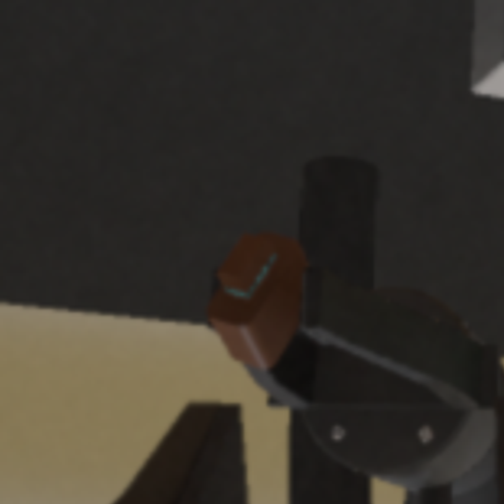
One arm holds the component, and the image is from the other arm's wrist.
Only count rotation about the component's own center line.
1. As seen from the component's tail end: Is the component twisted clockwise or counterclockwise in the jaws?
Counterclockwise
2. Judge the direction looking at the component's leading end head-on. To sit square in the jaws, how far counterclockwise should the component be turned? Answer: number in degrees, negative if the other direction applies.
19
